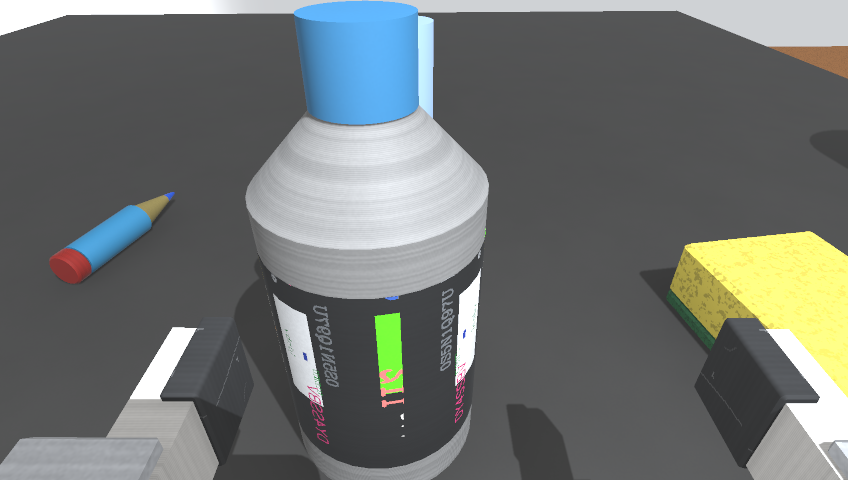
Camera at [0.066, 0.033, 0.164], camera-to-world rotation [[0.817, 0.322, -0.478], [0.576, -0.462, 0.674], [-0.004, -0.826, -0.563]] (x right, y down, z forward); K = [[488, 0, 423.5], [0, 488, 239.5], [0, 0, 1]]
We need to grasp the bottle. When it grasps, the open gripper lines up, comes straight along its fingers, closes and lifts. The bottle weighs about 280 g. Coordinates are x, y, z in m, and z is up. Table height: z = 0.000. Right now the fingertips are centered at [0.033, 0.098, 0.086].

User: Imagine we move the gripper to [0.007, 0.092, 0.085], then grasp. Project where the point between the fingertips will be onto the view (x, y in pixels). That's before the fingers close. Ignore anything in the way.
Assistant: [363, 324]

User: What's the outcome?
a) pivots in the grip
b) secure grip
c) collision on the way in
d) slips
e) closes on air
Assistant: e

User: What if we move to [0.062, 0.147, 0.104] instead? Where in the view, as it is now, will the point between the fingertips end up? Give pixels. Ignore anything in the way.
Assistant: [697, 223]

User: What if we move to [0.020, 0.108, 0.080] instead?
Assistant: [447, 321]

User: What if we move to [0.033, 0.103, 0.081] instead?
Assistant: [485, 354]

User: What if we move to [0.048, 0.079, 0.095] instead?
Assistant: [499, 427]

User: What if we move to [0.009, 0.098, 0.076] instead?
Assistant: [387, 339]

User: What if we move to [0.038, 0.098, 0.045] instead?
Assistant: [484, 474]

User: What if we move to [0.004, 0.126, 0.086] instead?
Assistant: [437, 245]

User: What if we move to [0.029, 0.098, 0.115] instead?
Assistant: [465, 231]
